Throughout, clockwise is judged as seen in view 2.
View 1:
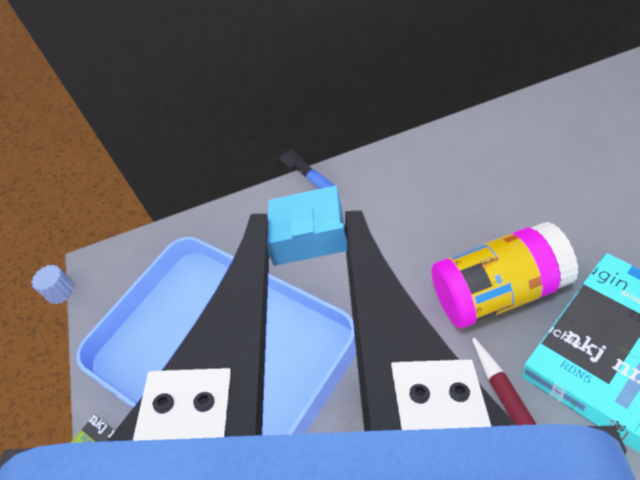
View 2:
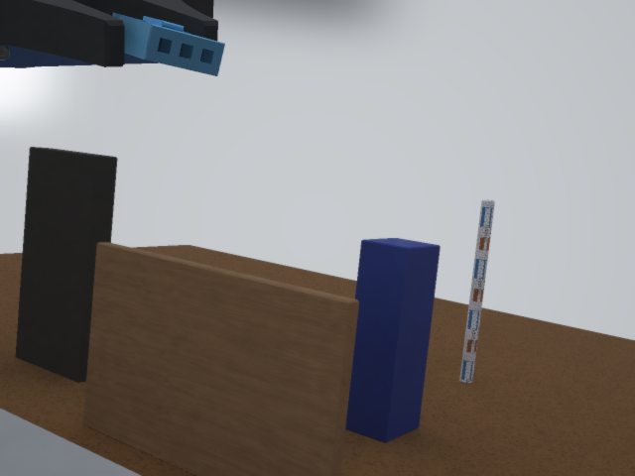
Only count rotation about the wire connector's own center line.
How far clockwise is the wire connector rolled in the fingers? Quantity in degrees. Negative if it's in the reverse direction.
13
